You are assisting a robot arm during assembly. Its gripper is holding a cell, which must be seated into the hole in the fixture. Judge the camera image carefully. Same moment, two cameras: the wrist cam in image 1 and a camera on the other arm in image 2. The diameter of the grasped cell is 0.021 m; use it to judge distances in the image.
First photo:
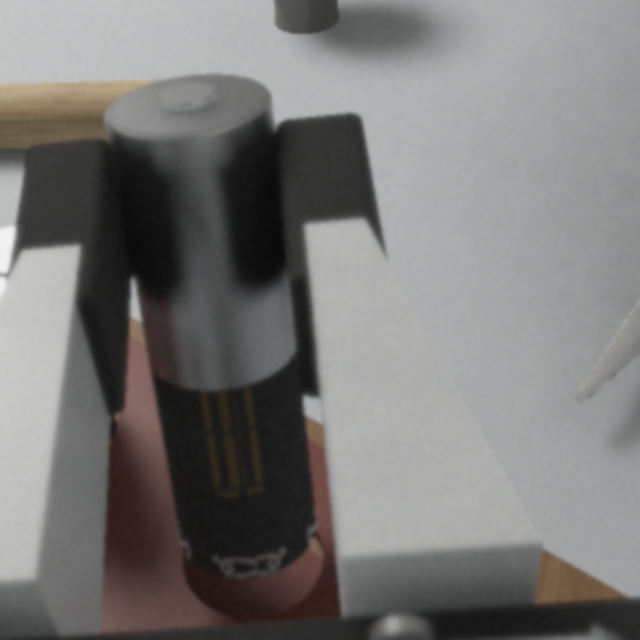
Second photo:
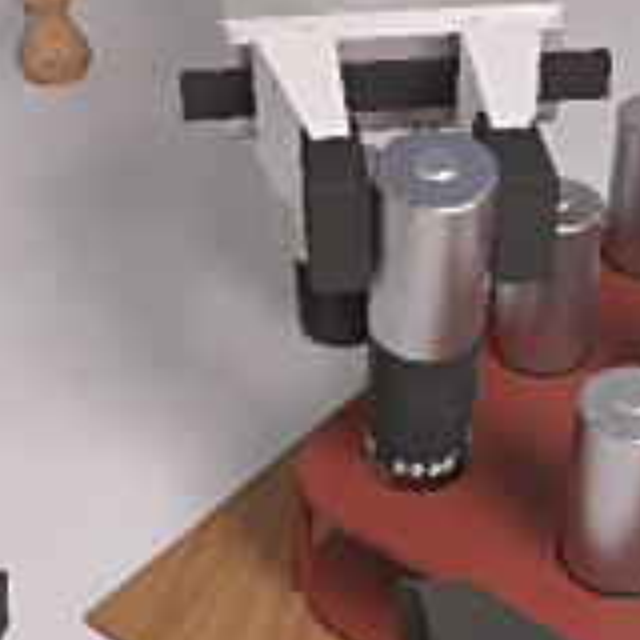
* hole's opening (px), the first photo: (252, 555)
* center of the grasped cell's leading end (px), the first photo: (248, 529)
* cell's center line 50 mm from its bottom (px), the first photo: (207, 242)
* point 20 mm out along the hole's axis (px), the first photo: (238, 471)
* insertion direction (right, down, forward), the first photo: [0.12, 0.79, 0.61]
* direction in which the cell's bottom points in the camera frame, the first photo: [0.13, 0.88, 0.46]
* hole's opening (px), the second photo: (416, 456)
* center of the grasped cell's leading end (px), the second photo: (417, 435)
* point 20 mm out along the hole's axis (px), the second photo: (418, 379)
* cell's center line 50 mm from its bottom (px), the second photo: (430, 254)
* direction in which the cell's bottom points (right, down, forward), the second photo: [0.02, 0.65, 0.76]
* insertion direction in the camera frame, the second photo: [0.04, 0.77, 0.63]
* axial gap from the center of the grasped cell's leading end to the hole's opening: 5.9 mm
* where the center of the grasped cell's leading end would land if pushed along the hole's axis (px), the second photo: (416, 457)
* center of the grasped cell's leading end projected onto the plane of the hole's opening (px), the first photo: (252, 552)

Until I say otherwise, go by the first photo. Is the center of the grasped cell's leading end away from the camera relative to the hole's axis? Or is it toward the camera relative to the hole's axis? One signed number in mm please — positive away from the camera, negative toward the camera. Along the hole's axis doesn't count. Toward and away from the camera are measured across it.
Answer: 0.5

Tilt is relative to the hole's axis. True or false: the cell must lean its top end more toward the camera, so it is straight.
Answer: True
